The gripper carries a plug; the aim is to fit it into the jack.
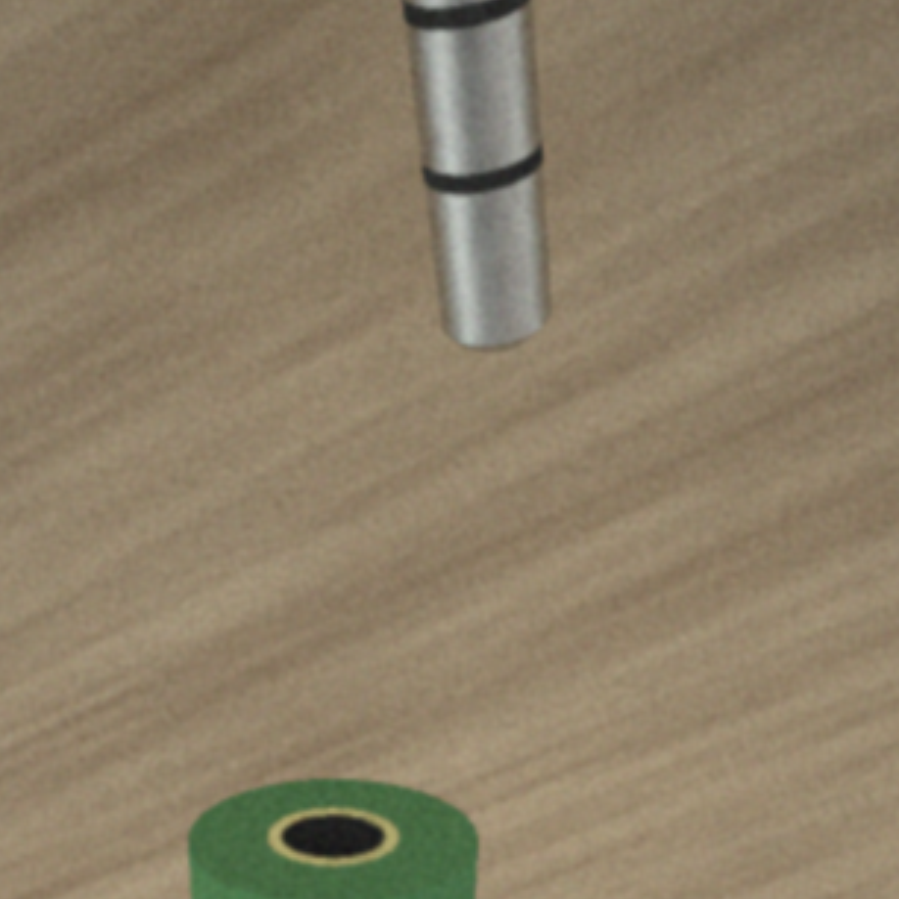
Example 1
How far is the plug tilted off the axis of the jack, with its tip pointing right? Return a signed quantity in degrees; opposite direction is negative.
9

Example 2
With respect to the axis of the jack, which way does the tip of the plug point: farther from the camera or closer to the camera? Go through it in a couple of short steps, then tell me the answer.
If it were straight, the plug would be seen about 82° from end-on
It's seen about 63° from end-on
Its back end leans 82 - 63 = 19° closer to the camera, so its tip points farther from the camera
=> Farther

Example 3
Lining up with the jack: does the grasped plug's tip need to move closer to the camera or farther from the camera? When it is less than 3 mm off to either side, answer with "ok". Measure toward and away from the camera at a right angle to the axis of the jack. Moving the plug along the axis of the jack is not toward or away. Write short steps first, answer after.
Tip at [497, 332], jack at [333, 836]
Gap along the axis ≈ 28.7 mm
Pushed straight in, it lands at [472, 795]
Its miss has a component of 43.5 px farther from the camera
Scale that way ≈ 6.32 px/mm
Offset = 43.5 / 6.32 = 6.9 mm
=> Closer

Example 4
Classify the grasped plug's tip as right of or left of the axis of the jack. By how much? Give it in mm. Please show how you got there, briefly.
Tip at [497, 332], jack at [333, 836]
Gap along the axis ≈ 28.7 mm
Pushed straight in, it lands at [472, 795]
Its miss has a component of 137.7 px right
Scale that way ≈ 15.13 px/mm
Offset = 137.7 / 15.13 = 9.1 mm
=> Right, 9.1 mm
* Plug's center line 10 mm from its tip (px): [480, 146]
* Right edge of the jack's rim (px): [385, 837]
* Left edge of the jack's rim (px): [280, 835]
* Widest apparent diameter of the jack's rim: 105 px
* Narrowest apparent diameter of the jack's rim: 45 px
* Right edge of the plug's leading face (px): [536, 326]
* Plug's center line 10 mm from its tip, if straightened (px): [509, 128]
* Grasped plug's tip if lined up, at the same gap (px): [333, 350]
